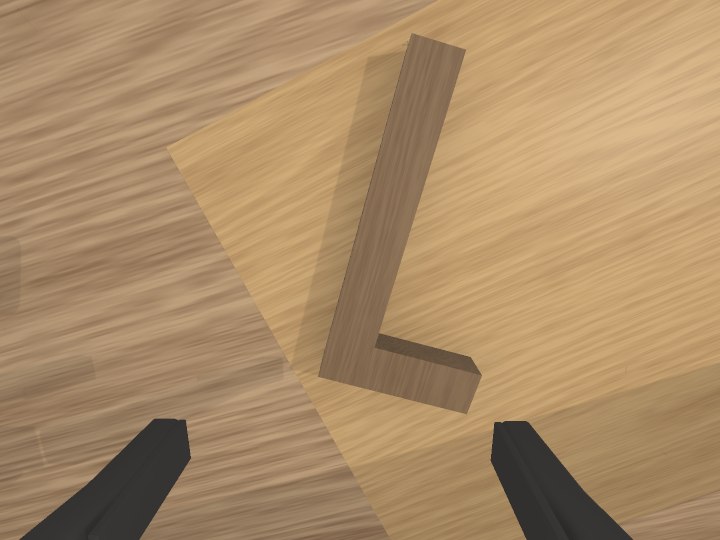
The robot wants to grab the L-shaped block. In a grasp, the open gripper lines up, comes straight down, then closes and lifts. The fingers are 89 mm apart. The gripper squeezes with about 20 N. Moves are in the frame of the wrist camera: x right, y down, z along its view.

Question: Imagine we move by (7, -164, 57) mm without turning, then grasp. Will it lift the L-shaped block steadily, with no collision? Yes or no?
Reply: No
